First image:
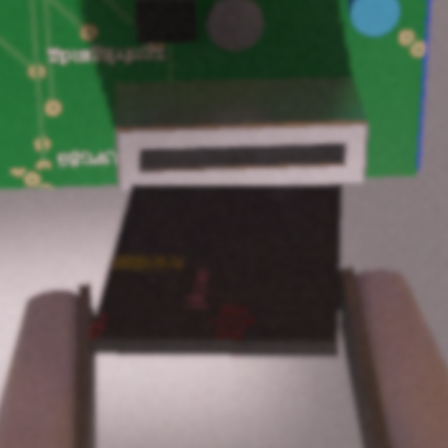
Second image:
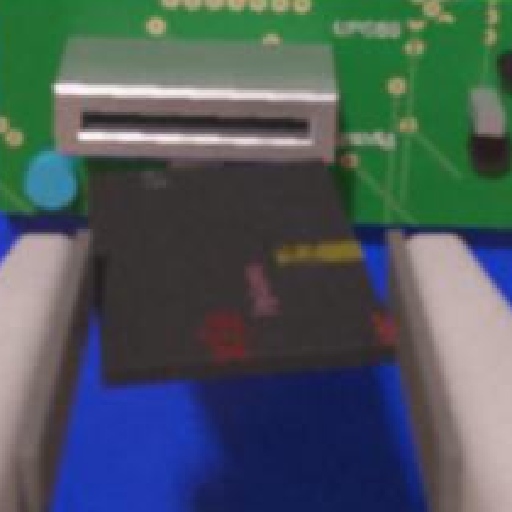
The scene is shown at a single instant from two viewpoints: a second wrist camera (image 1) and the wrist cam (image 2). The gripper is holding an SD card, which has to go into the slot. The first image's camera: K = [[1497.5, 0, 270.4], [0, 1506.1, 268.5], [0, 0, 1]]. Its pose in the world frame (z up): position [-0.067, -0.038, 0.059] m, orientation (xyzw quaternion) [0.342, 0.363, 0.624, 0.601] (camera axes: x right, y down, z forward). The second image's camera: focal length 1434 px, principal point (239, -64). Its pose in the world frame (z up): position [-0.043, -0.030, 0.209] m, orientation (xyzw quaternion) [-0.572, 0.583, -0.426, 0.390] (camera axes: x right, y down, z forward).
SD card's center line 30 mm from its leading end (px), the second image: (248, 351)
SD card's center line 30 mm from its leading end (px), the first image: (214, 336)

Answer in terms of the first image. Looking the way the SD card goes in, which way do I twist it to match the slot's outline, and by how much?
Clockwise, 2°

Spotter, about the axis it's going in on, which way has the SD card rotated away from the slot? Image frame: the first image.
Counterclockwise
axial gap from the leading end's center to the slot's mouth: 9.6 mm
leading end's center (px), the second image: (205, 174)
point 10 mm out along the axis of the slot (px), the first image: (249, 196)
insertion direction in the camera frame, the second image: [0.00, -0.33, 0.94]

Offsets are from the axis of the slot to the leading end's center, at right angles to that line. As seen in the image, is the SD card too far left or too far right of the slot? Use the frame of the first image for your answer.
Too far left
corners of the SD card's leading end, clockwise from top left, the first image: (132, 183), (342, 184), (342, 200), (133, 199)
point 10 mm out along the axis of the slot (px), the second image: (192, 172)
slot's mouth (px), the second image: (195, 127)
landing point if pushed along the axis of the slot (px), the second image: (208, 130)
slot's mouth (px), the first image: (242, 157)
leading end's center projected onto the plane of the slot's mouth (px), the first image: (231, 154)

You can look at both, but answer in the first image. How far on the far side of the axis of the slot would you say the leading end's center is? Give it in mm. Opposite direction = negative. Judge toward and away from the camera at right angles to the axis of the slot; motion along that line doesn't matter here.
-0.6
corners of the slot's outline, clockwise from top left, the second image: (80, 111), (311, 119), (309, 142), (80, 135)
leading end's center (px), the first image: (237, 191)

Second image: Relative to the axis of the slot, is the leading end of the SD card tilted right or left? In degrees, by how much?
left, 8°
